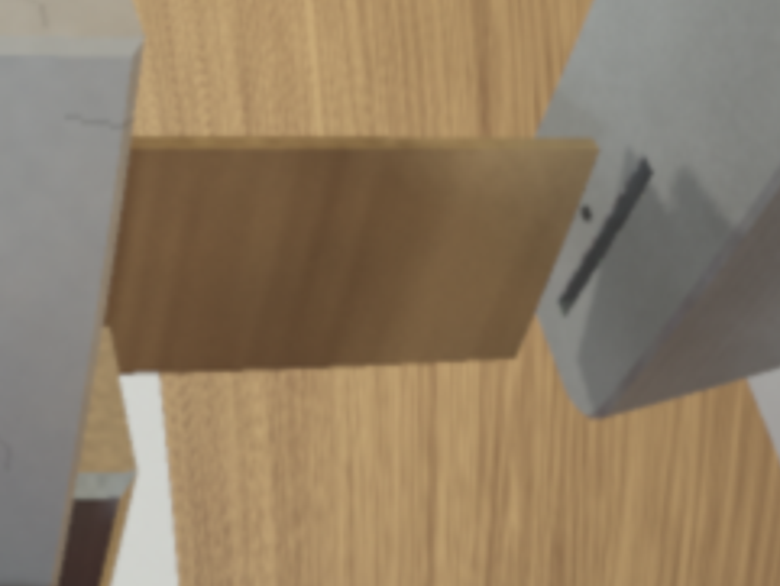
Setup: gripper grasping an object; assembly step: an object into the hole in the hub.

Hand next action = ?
Tilt the object's back end 9° toward the bottom of the picture and 4° away from the viewer, pivoting on its leading end. Roll it 17° clockwise, as seen from its back end. Then slide it straight in.
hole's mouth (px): (601, 243)
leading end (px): (554, 255)
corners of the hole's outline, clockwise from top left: (643, 155), (652, 173), (563, 318), (556, 302)
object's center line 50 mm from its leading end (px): (142, 263)
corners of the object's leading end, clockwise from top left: (593, 138), (601, 149), (516, 359), (511, 347)
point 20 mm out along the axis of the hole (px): (453, 275)
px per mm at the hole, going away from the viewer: 4.0
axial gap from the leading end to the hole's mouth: 7 mm
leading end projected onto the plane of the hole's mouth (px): (601, 244)
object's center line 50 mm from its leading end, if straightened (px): (144, 337)
